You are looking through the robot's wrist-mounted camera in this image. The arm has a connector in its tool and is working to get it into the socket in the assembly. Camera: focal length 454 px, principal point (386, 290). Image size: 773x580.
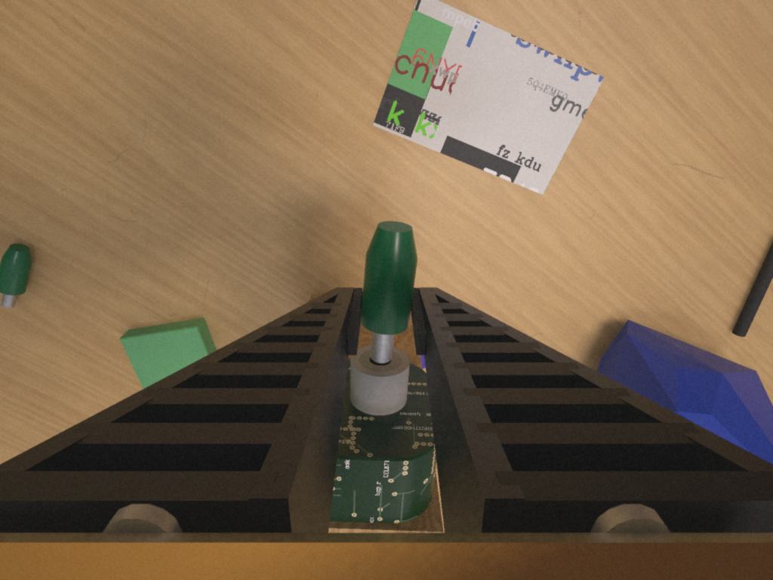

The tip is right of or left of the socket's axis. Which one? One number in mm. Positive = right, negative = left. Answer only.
0.1
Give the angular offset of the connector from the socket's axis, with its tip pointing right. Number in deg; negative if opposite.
-3
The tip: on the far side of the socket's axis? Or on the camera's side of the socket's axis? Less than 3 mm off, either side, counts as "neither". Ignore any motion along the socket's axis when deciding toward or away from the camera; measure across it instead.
camera's side
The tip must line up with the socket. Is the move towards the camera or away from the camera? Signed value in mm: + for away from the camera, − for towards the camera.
3.7
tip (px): (380, 359)
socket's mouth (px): (380, 359)
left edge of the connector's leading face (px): (373, 358)
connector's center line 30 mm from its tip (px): (392, 249)
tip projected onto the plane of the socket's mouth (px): (380, 367)
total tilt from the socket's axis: 4°
